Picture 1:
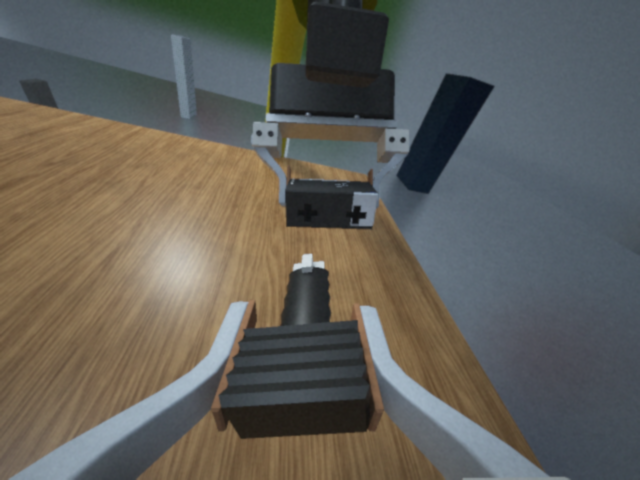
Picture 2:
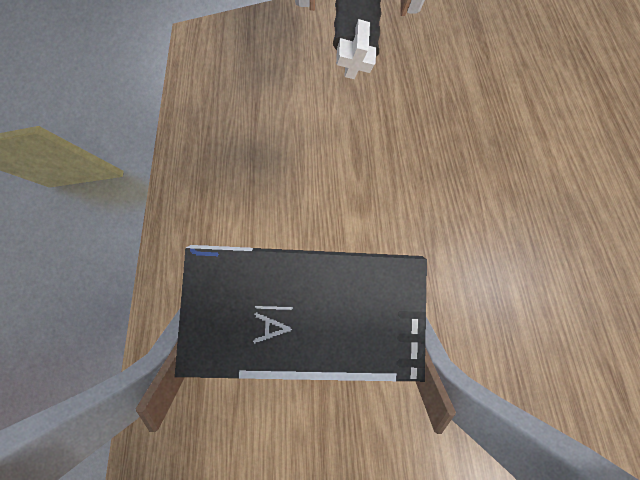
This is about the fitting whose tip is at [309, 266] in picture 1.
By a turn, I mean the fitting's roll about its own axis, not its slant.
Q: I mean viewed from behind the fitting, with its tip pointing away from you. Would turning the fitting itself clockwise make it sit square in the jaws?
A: yes
